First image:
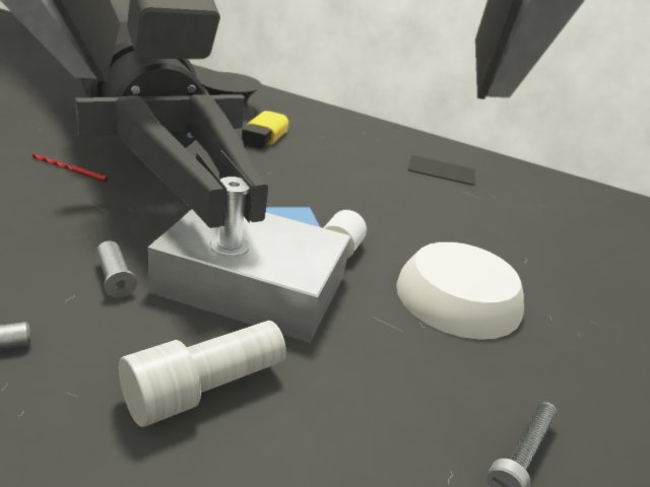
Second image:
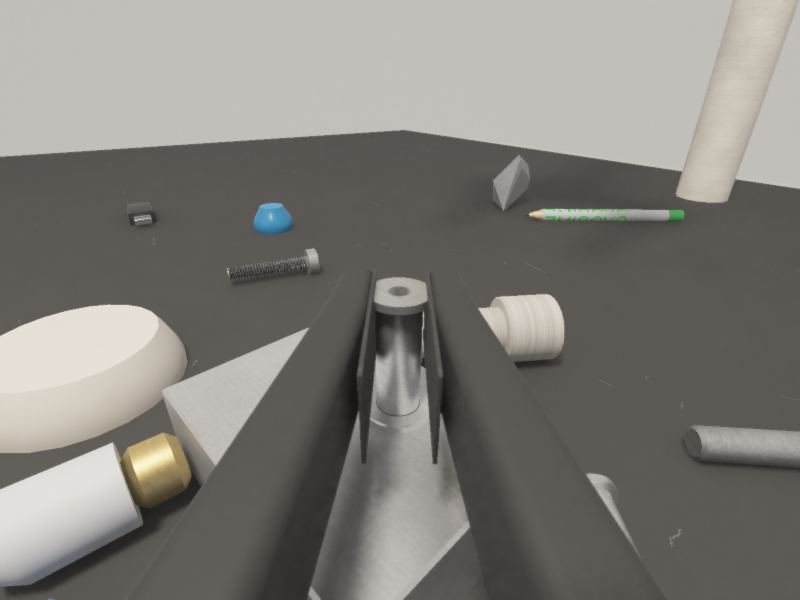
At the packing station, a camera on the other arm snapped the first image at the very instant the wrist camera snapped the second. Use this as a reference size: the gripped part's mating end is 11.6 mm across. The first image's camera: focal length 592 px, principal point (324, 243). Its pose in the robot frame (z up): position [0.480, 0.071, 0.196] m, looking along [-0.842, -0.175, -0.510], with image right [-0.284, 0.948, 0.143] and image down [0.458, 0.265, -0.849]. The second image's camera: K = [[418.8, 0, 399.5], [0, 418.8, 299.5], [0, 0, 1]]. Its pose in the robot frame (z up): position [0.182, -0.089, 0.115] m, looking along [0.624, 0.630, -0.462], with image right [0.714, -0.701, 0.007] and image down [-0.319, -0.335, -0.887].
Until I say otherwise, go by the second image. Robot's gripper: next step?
It's lined up and straight, so guide it straight in.
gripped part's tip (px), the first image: (230, 243)
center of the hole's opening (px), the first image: (230, 243)
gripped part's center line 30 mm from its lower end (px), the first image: (233, 189)
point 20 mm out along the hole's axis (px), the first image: (232, 208)
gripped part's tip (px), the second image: (398, 400)
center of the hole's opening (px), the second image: (398, 401)
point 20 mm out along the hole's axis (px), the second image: (398, 338)
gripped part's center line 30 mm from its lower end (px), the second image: (399, 302)
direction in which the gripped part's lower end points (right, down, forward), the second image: [-0.01, 0.89, 0.46]
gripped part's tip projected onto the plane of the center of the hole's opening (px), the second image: (398, 400)
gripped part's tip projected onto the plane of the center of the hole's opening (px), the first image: (230, 243)
